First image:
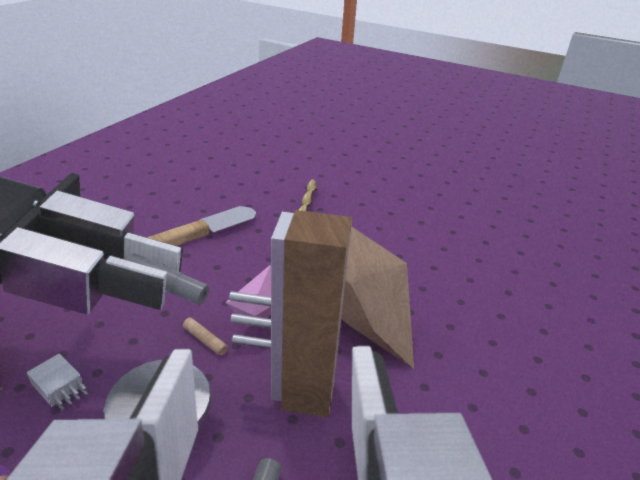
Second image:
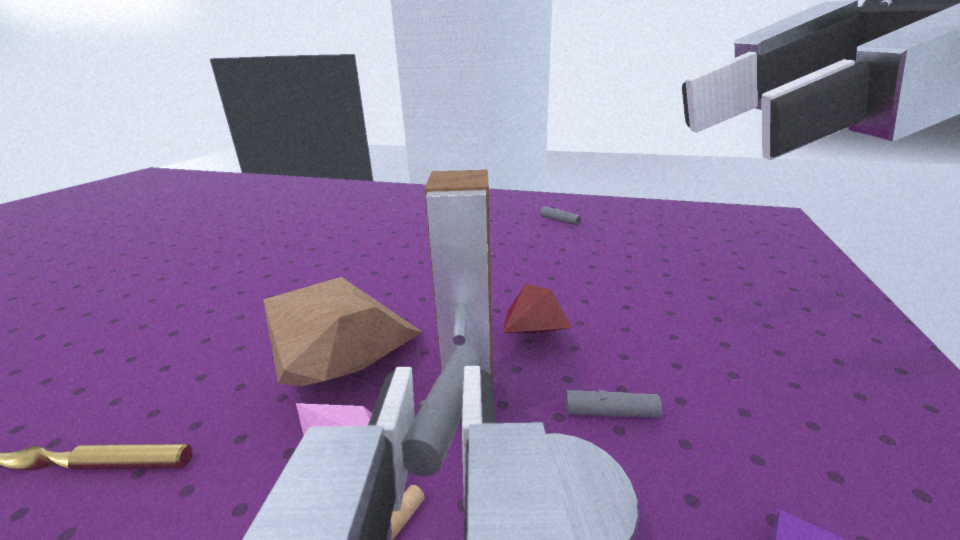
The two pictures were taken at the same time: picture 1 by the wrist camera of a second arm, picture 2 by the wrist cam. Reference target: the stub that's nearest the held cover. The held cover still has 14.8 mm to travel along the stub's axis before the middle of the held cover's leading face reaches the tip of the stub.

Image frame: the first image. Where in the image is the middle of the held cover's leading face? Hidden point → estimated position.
[203, 295]
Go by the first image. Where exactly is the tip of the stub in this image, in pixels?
[230, 295]
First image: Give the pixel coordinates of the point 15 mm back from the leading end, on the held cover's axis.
[181, 285]
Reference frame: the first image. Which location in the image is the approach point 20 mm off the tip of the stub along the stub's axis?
[197, 291]
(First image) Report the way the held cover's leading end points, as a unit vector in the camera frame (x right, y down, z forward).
[0.91, 0.35, -0.22]
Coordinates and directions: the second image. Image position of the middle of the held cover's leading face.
[466, 361]
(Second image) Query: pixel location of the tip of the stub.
[459, 340]
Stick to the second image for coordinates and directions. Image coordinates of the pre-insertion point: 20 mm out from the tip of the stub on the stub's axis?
[457, 372]
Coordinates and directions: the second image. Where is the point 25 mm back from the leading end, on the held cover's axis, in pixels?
[446, 401]
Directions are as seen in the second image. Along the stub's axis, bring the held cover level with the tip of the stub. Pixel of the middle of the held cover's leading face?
[467, 338]
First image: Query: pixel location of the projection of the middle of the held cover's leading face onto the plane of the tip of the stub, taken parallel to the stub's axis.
[228, 298]
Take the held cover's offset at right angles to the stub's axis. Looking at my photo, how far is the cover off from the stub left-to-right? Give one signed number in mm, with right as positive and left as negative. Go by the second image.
+3 mm
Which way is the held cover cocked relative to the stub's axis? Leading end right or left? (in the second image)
right
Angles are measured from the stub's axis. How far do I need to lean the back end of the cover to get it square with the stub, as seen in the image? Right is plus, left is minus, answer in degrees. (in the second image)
14°
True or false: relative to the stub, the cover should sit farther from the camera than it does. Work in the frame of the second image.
True
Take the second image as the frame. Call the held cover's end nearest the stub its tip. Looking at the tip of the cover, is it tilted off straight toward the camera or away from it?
Away
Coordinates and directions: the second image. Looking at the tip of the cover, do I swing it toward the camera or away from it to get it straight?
Toward
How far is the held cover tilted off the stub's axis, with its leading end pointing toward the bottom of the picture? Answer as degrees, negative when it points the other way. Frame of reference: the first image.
+14
